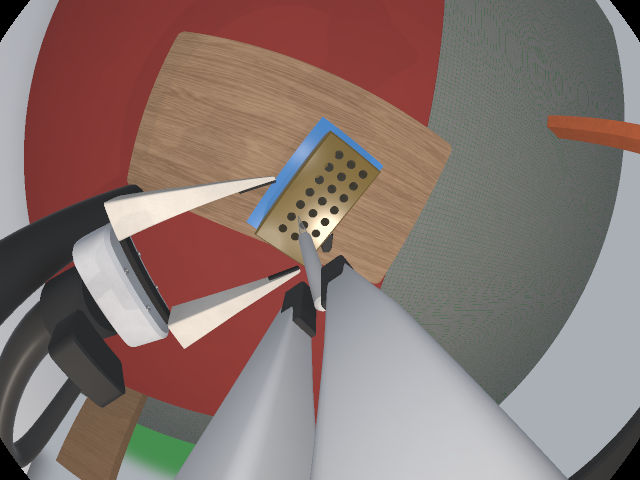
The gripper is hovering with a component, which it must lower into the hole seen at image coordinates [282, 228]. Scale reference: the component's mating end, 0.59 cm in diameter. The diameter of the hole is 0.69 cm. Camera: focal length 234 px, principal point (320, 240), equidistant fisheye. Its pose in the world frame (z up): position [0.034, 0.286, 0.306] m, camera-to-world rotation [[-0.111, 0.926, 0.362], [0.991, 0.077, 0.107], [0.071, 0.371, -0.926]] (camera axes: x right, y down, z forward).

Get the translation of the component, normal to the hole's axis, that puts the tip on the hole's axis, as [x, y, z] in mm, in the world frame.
[10.9, -11.4, 0.0]
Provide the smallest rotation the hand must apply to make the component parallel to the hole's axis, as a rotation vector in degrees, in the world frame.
[7, -2, 0]
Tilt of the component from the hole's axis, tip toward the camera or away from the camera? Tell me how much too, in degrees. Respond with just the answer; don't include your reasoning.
2 degrees toward
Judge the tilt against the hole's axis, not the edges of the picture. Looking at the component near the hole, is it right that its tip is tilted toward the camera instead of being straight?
Yes
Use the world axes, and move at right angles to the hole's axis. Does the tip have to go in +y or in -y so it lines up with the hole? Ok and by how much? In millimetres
11.4 mm -y
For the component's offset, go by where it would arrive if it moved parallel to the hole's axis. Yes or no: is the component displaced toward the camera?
Yes
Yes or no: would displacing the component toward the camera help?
No
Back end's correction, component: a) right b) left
b
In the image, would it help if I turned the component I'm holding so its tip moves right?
Yes
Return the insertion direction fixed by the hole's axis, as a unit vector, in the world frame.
[0.00, 0.00, -1.00]
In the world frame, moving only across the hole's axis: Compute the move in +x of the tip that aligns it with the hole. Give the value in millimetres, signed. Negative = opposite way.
10.9
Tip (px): (298, 216)
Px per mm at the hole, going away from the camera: 1.2
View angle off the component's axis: 19 degrees
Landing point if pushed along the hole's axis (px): (298, 216)
